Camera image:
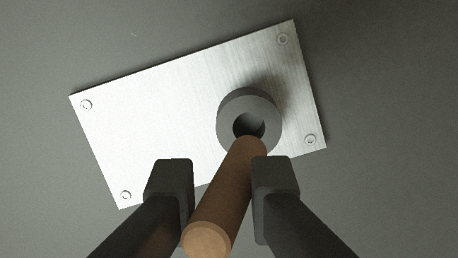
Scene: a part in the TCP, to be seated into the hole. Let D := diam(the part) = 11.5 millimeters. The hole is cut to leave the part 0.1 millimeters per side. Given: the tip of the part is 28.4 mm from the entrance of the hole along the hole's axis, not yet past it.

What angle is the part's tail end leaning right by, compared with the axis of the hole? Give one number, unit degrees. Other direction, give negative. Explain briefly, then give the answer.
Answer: Leading end at (249, 151)
50 mm back along its center line: (209, 236)
If it were straight, that would be at (257, 225)
The difference has a component of 50.0 px left
At about 4.49 px/mm, that's 50.0 / 4.49 = 11.1 mm
Its tail end leans asin(11.1 / 50) = 13° that way, so its leading end points right
=> -13
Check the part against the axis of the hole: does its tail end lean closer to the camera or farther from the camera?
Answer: farther
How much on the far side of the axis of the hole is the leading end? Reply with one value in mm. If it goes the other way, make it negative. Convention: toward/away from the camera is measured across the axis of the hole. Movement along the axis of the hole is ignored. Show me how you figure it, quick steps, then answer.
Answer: Leading end at (249, 151), hole at (248, 128)
Gap along the axis ≈ 28.4 mm
Pushed straight in, it lands at (246, 125)
Its miss has a component of 2.7 px closer to the camera
Scale that way ≈ 2.68 px/mm
Offset = 2.7 / 2.68 = 1.0 mm
=> -1.0
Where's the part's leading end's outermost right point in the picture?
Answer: (264, 150)
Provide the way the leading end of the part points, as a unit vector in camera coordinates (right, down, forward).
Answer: [0.25, -0.45, 0.86]
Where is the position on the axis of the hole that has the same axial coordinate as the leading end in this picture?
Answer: (252, 154)
